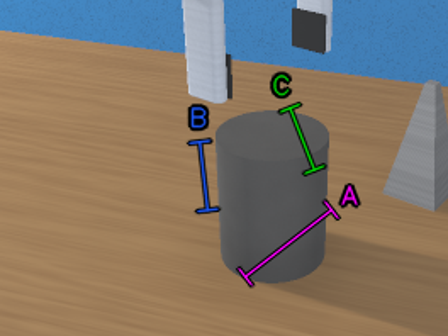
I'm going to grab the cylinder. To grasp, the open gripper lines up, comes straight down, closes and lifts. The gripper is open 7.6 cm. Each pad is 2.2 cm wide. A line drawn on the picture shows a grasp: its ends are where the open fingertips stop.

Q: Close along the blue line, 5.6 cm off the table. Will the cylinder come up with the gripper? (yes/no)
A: no
